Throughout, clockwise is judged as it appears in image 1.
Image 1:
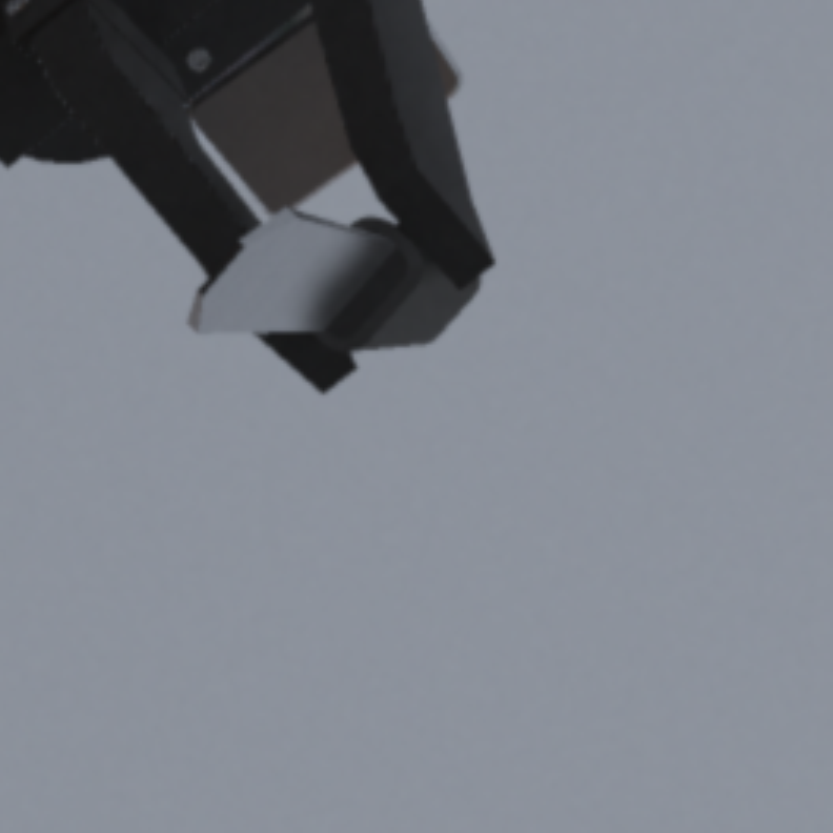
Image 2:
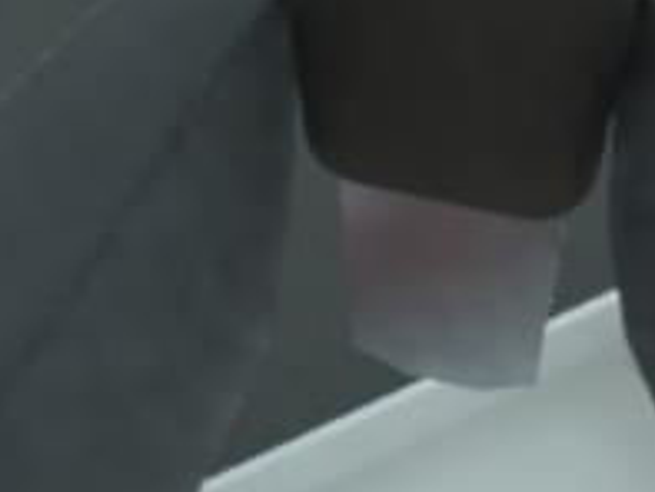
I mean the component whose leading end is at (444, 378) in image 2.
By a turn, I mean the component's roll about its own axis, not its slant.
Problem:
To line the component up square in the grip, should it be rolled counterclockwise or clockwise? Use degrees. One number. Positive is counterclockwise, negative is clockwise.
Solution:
-11

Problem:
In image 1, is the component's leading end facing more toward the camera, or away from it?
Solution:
Toward
